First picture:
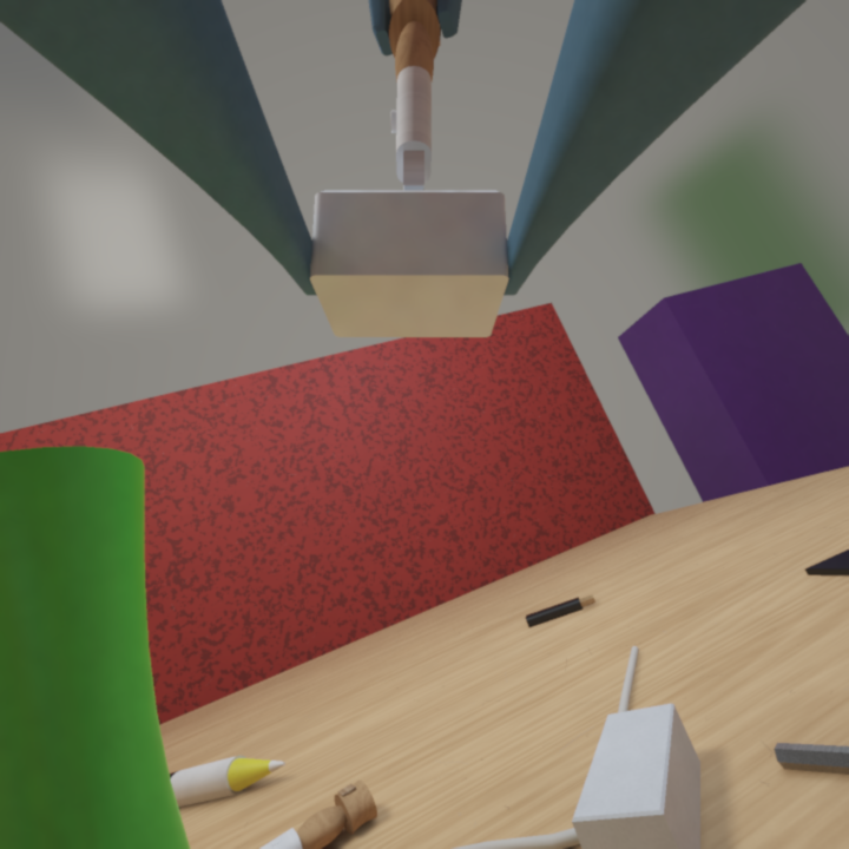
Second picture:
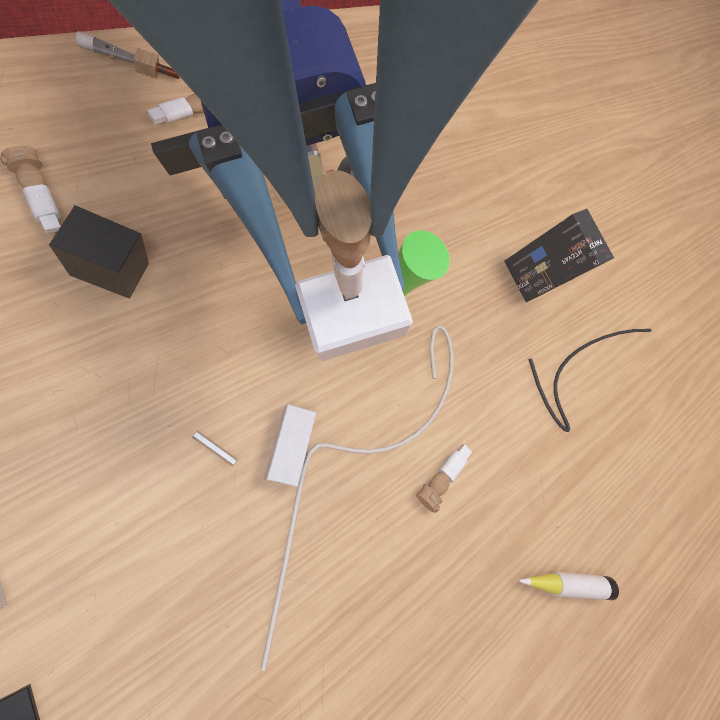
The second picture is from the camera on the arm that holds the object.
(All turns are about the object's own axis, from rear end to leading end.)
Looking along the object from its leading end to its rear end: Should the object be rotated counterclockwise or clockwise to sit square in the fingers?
counterclockwise
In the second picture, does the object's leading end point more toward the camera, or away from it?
away
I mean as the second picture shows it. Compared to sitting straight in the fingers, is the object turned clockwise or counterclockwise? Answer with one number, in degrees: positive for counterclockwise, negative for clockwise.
18
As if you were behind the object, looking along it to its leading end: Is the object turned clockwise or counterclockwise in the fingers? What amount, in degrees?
18° counterclockwise
